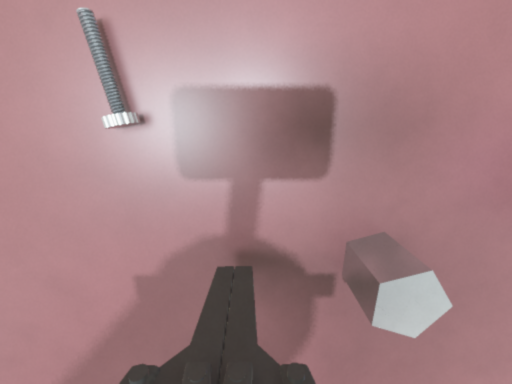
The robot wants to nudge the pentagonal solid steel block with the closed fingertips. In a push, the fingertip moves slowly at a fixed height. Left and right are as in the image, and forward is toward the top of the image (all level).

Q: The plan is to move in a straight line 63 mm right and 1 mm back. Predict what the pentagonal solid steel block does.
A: It slides along with almost no turn.

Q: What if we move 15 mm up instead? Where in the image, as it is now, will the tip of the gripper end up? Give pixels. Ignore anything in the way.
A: (232, 300)

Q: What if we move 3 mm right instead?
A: (241, 277)

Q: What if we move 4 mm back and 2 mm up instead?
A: (234, 287)
